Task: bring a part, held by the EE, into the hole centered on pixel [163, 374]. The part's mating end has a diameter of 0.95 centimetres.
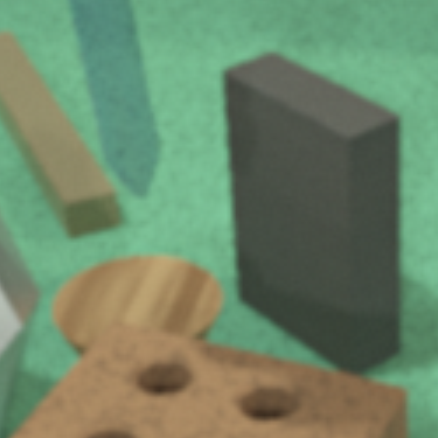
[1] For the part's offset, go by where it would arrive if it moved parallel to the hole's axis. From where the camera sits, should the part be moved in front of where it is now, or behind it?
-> in front
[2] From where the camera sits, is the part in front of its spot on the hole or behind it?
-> behind
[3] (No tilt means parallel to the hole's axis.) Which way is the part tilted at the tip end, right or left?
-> Right
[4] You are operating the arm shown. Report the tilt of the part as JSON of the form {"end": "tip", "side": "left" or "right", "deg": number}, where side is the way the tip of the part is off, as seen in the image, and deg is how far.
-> {"end": "tip", "side": "right", "deg": 5}
